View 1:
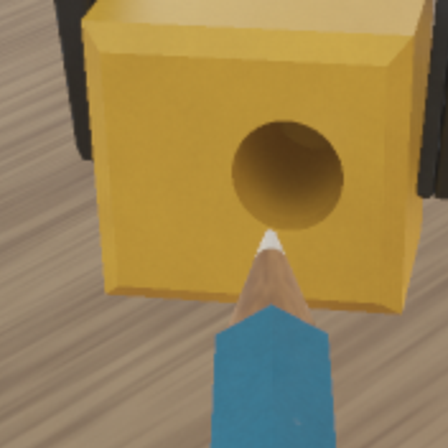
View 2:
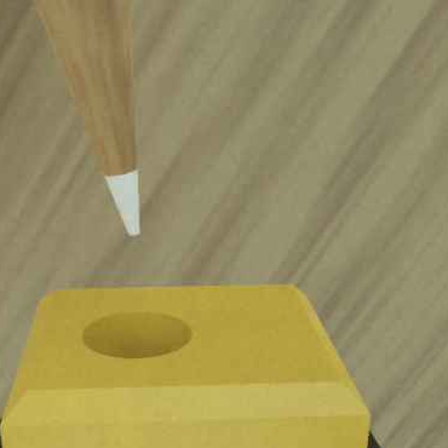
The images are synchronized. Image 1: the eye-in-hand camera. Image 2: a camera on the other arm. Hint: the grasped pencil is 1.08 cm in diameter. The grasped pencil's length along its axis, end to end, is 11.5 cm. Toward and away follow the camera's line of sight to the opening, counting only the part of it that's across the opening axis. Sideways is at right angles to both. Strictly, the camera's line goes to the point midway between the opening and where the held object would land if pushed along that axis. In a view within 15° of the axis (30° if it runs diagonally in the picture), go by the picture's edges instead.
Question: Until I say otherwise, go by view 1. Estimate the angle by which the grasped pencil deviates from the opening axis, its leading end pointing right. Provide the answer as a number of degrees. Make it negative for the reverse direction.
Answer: -9
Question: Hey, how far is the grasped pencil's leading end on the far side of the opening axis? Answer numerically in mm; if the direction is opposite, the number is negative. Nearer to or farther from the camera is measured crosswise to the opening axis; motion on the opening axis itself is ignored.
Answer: 2
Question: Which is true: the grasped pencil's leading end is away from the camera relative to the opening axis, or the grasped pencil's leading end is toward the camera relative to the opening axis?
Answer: away
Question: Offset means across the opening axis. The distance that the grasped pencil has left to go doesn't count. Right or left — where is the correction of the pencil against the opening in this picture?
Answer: Left
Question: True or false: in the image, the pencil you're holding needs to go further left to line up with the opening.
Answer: True
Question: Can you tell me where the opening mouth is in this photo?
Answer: (287, 177)
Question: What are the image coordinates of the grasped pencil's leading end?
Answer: (270, 235)
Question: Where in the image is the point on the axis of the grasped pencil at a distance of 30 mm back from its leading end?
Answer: (272, 392)
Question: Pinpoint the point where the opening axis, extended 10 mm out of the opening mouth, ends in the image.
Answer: (270, 218)
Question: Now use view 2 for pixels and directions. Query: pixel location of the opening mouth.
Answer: (137, 333)
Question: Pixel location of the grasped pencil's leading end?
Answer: (134, 233)
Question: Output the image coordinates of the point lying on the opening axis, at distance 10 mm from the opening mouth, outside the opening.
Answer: (134, 240)
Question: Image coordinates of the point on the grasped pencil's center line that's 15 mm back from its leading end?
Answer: (100, 77)
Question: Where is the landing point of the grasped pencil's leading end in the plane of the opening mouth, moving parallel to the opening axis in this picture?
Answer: (137, 326)
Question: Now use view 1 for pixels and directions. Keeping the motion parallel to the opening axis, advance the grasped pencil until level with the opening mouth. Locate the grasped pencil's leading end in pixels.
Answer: (287, 193)
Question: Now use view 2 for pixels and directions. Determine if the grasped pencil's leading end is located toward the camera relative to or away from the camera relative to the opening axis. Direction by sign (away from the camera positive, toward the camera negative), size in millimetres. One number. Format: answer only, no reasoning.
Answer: 2
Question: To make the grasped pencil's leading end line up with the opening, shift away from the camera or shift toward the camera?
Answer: toward
